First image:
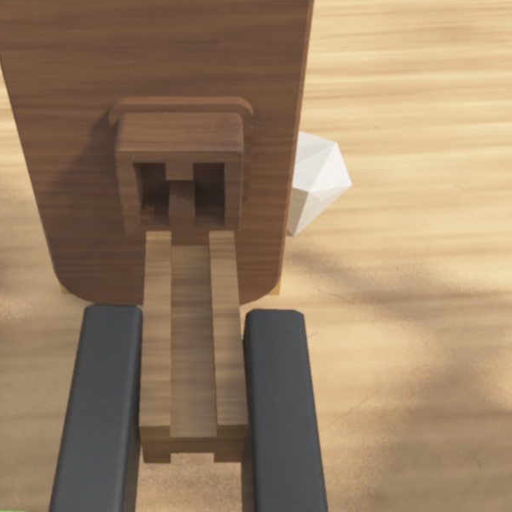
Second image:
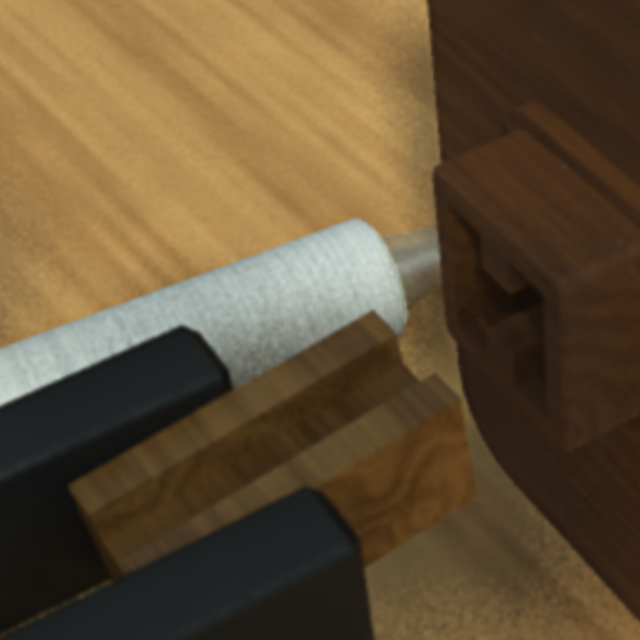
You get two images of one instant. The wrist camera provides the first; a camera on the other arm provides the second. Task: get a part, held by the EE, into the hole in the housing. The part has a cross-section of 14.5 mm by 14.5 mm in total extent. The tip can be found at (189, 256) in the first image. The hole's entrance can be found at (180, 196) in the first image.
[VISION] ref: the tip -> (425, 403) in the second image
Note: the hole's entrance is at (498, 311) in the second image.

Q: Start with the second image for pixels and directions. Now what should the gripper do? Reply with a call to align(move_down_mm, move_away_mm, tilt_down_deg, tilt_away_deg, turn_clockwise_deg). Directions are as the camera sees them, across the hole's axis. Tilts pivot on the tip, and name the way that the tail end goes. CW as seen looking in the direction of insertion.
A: align(-4.8, -2.6, -5, -2, -2)
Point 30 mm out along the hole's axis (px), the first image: (172, 340)
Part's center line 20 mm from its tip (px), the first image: (191, 363)
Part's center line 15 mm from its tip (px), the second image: (292, 484)
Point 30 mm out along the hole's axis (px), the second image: (216, 446)
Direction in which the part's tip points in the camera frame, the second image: [0.80, -0.50, 0.32]
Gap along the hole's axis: 9.7 mm
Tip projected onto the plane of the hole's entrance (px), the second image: (510, 361)
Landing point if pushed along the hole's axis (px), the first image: (191, 216)
